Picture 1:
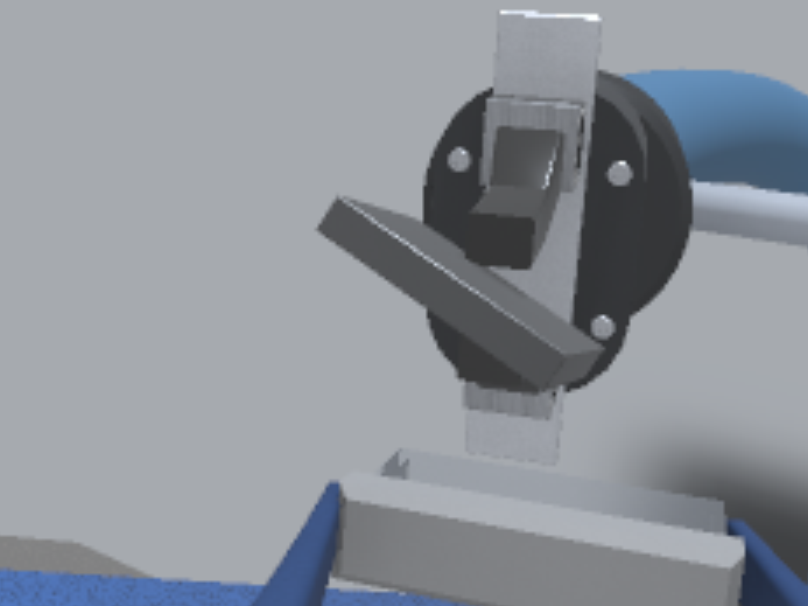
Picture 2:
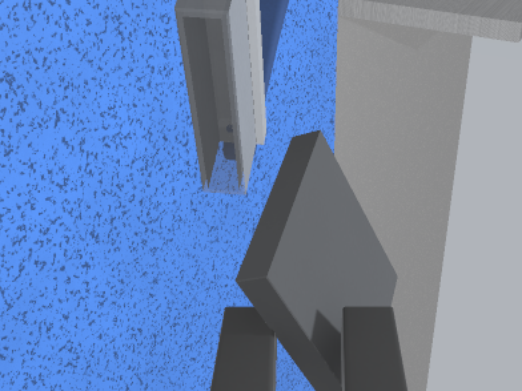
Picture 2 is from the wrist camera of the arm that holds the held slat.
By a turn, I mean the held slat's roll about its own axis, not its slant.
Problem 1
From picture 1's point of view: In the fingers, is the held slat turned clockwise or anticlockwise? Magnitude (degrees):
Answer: clockwise, 26.1 degrees
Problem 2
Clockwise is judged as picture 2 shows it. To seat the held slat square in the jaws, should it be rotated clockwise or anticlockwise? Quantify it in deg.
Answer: clockwise, 26.1 degrees
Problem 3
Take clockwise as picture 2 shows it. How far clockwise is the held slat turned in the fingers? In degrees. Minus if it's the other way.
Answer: -26.1
